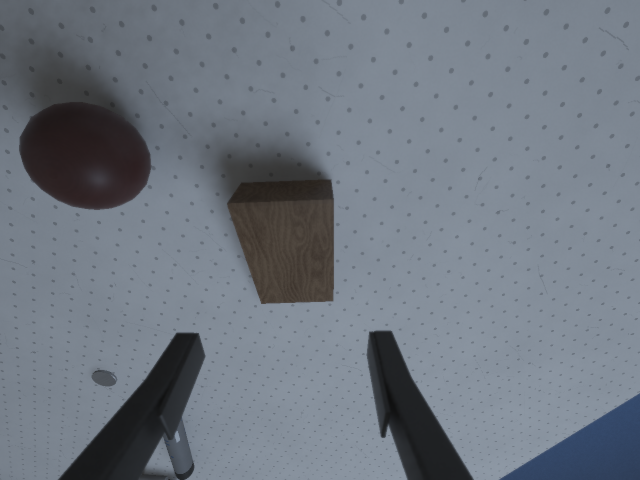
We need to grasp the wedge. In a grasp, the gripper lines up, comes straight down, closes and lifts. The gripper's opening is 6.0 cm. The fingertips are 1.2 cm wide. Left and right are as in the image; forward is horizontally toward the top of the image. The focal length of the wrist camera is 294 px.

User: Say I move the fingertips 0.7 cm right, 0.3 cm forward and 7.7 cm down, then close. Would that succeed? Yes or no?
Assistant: No

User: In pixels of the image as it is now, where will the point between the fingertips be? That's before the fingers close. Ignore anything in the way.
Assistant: (309, 234)

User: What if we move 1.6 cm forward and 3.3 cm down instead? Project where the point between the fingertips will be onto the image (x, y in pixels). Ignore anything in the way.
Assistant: (290, 257)

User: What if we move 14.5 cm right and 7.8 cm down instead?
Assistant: (539, 237)

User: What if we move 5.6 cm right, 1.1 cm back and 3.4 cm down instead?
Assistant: (410, 303)

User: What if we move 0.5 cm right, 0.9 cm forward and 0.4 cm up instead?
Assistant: (297, 335)

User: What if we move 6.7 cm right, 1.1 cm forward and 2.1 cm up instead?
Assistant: (511, 374)

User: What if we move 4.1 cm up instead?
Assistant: (269, 478)

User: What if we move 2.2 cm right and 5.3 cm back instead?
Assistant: (340, 424)
